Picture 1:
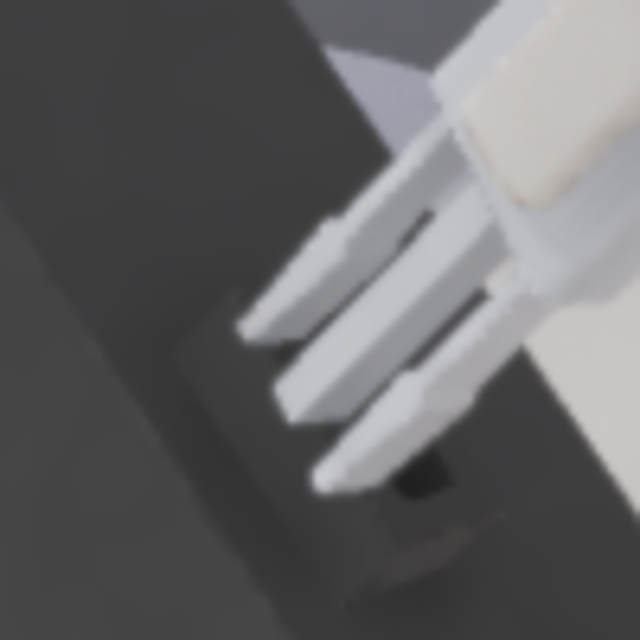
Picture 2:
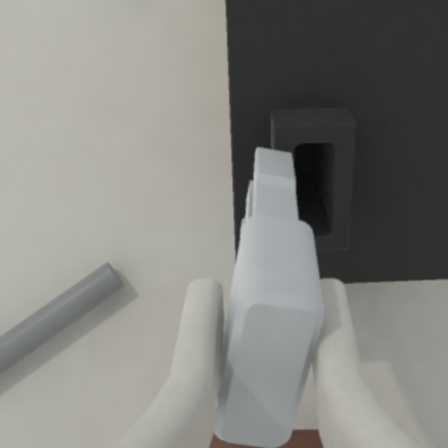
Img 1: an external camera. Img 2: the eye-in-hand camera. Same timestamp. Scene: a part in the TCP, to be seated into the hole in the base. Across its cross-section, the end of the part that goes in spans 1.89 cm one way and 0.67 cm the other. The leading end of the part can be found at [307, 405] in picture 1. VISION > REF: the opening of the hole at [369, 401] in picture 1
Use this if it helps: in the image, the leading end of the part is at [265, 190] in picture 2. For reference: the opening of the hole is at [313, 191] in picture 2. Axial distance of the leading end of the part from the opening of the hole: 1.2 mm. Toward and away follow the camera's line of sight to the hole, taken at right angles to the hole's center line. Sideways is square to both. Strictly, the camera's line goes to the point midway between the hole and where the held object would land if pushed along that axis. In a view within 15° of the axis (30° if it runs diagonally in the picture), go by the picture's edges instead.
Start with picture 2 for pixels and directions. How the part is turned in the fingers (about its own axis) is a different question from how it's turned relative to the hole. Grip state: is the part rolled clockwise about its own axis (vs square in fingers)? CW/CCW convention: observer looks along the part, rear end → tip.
Yes
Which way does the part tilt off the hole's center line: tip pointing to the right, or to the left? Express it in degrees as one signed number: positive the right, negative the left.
3
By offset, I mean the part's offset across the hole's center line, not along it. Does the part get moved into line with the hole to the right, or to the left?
right
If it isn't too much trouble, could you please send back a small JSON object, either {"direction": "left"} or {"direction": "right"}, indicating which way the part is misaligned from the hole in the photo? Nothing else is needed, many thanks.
{"direction": "left"}
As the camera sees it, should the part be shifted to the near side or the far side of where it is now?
the far side
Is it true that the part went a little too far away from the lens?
No
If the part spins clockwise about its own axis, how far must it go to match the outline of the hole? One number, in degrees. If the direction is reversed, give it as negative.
-11
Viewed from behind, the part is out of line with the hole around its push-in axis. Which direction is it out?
Clockwise
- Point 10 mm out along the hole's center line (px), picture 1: [440, 333]
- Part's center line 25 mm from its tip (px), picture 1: [481, 229]
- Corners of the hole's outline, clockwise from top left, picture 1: [279, 317], [333, 299], [459, 484], [406, 504]
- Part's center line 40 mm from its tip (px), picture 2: [265, 329]
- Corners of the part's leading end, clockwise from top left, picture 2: [256, 147], [292, 153], [274, 231], [241, 226]
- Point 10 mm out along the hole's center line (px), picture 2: [320, 216]
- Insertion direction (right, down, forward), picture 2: [-0.05, -0.41, 0.91]
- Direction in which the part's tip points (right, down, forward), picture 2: [0.00, -0.41, 0.91]
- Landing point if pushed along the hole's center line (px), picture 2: [265, 188]
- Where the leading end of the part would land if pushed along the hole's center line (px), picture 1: [299, 413]
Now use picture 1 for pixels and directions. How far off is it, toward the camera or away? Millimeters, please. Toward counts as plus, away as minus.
+8.7 mm
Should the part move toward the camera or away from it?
away
